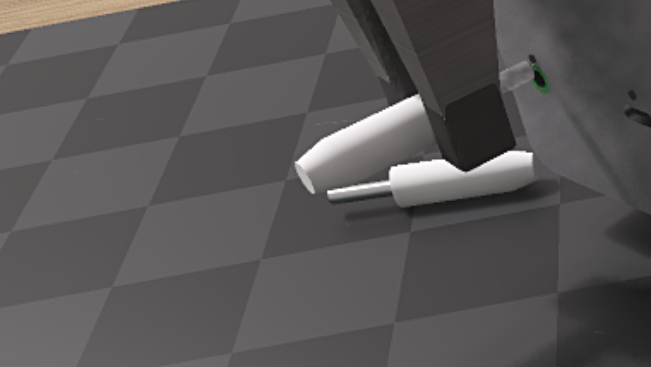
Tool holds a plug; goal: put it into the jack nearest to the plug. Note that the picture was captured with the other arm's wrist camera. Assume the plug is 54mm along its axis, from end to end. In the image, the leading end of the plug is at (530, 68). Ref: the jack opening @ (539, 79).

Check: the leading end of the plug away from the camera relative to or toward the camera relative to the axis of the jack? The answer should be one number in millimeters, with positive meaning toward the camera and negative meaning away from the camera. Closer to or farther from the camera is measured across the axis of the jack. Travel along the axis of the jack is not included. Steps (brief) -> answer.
Tip at (530, 68), jack at (539, 79)
Gap along the axis ≈ 1.7 mm
Pushed straight in, it lands at (537, 65)
Its miss has a component of 5.2 px toward the camera
Scale that way ≈ 2.21 px/mm
Offset = 5.2 / 2.21 = 2.4 mm
So: 2.4
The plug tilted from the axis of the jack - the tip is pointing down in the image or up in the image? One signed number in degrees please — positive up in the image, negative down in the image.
-3
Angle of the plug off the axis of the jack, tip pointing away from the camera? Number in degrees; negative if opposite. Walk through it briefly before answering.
Tip at (530, 68)
50 mm back along its center line: (322, 169)
If it were straight, that would be at (337, 179)
The difference has a component of 8.4 px away from the camera
At about 1.68 px/mm, that's 8.4 / 1.68 = 5.0 mm
Its back end leans asin(5.0 / 50) = 6° that way, so its tip points toward the camera
So: -6
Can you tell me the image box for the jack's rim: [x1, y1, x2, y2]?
[532, 70, 545, 88]
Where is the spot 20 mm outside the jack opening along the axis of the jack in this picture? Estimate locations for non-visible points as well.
(466, 121)
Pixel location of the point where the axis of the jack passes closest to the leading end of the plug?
(533, 82)
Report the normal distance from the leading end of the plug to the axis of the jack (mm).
3.5 mm
